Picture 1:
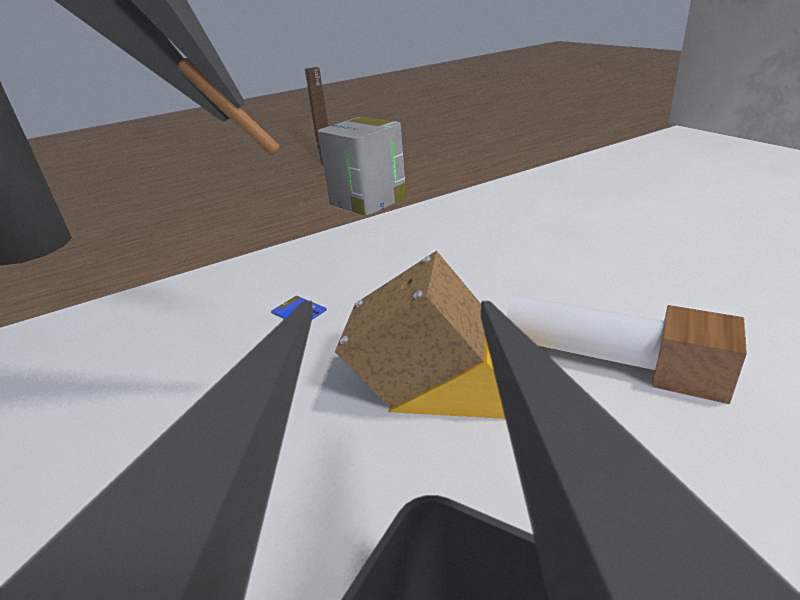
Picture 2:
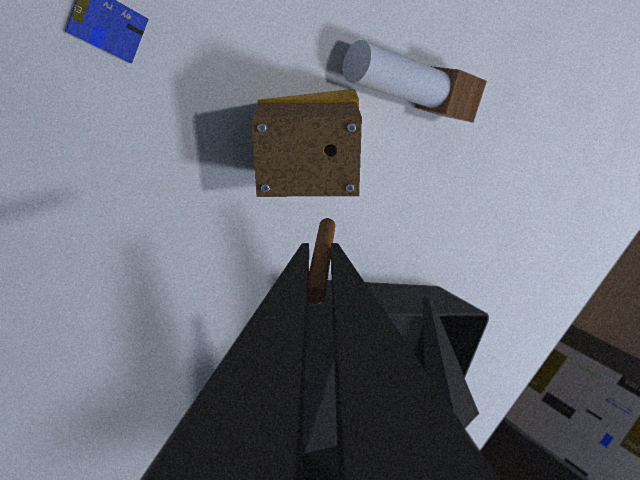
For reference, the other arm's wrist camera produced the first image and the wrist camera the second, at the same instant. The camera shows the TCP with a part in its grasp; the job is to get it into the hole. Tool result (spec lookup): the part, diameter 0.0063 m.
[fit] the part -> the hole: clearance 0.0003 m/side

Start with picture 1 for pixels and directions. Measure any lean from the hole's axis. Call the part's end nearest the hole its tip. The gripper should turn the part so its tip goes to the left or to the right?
So the tip goes to the left.
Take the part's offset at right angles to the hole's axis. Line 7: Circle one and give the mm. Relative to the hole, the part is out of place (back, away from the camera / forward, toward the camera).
Forward, toward the camera, 3.4 mm
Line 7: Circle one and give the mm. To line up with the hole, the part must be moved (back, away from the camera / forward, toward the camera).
Back, away from the camera, 3.4 mm
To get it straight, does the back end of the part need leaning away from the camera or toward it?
Toward the camera
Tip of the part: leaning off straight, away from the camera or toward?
Toward
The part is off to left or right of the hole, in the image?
Left
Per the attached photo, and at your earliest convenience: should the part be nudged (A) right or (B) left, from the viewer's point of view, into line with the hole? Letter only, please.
A
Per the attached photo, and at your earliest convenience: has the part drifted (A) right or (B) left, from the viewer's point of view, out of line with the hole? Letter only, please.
B
